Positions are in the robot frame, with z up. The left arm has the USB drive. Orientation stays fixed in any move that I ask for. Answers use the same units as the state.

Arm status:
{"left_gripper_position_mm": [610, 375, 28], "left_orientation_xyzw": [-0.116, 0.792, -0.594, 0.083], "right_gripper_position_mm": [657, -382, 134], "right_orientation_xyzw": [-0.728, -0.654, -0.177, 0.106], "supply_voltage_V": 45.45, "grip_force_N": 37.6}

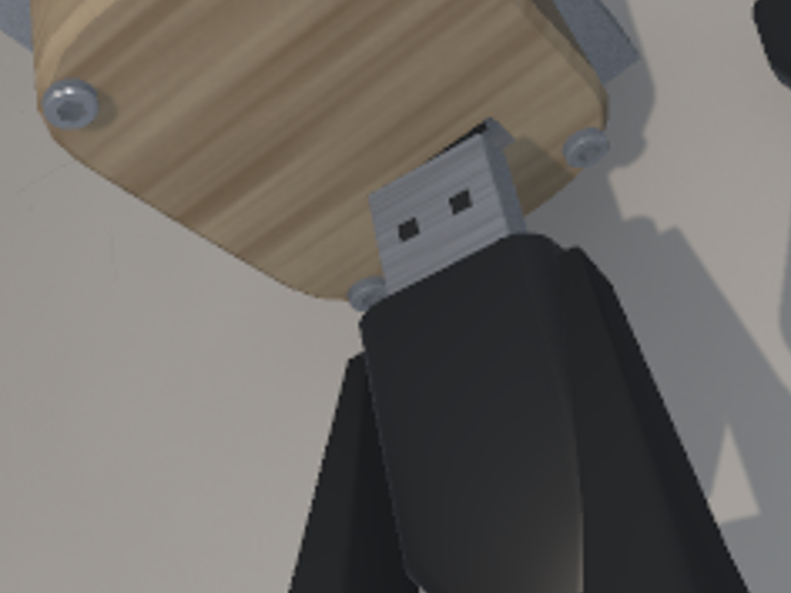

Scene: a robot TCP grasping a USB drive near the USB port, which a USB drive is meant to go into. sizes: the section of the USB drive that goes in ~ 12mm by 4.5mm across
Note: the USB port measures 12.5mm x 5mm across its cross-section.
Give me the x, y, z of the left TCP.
[610, 375, 28]

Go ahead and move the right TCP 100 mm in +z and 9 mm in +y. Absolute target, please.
[657, -373, 234]
